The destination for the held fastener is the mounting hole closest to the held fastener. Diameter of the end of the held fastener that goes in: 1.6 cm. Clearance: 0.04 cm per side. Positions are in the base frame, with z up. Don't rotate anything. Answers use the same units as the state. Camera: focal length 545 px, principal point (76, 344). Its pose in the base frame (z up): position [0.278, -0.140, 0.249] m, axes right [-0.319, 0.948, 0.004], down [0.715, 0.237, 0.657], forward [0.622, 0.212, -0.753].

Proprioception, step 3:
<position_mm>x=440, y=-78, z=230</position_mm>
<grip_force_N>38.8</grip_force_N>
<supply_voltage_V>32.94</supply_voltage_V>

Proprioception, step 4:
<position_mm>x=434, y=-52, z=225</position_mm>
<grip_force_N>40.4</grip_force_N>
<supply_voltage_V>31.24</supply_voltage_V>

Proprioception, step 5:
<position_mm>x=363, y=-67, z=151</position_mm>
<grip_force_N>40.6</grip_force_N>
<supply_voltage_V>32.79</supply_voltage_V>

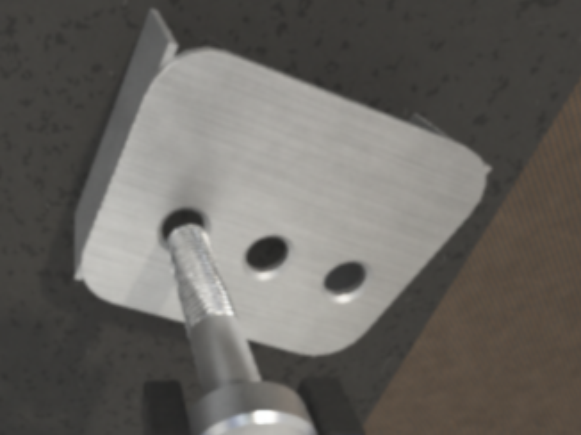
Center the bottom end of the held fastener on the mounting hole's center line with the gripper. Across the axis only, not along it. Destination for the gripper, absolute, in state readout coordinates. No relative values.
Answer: x=363, y=-67, z=151

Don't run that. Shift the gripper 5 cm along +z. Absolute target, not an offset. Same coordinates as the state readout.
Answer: x=363, y=-67, z=201
